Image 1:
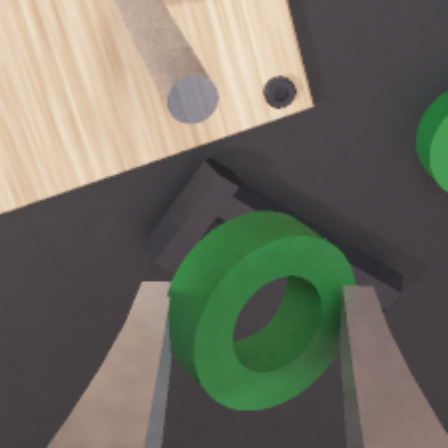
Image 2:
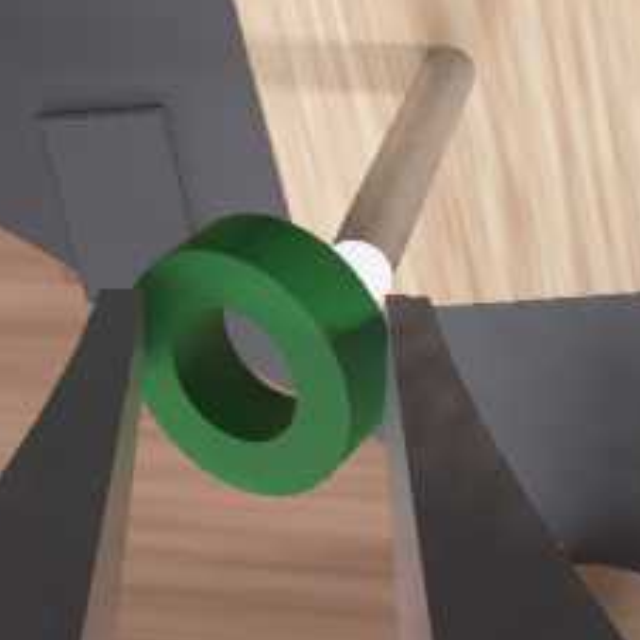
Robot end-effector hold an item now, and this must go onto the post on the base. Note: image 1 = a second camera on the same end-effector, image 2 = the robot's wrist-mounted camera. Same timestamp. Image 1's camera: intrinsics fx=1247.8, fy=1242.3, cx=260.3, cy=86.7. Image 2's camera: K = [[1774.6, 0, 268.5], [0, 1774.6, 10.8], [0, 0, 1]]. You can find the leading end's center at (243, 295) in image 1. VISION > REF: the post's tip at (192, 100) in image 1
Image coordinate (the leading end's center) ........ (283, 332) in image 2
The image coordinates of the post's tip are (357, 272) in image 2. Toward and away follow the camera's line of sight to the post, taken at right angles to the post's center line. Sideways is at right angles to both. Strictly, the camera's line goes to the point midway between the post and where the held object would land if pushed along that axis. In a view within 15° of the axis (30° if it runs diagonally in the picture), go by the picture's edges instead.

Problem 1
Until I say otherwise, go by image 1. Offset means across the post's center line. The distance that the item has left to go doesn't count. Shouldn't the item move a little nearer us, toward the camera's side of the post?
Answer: Yes

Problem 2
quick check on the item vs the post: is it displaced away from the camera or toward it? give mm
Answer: away from the camera, 10.6 mm

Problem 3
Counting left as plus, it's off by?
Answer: 5.3 mm

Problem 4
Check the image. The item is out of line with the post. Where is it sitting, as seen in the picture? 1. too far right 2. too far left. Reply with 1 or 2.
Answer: 2

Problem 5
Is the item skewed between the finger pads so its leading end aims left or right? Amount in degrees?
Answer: Left, 33 degrees

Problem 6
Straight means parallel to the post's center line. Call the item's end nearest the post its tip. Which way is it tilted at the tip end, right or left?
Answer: left

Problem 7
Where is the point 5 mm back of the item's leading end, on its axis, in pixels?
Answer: (267, 315)

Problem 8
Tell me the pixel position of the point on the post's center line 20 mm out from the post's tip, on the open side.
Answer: (228, 164)

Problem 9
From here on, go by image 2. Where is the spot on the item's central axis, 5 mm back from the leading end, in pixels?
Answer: (247, 362)

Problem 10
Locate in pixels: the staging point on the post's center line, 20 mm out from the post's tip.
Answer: (304, 387)

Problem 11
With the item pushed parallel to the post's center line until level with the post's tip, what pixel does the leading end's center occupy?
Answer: (366, 164)

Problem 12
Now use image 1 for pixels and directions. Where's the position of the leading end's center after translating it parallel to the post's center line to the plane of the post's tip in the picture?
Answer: (189, 181)
